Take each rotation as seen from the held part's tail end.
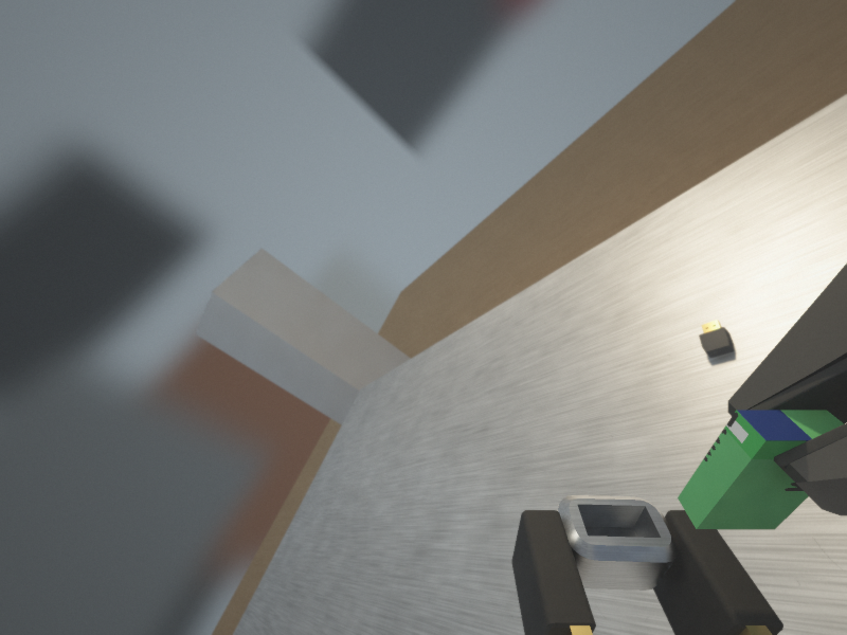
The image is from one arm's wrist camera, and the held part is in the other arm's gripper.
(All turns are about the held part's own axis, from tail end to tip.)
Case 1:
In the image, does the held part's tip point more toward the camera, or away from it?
away
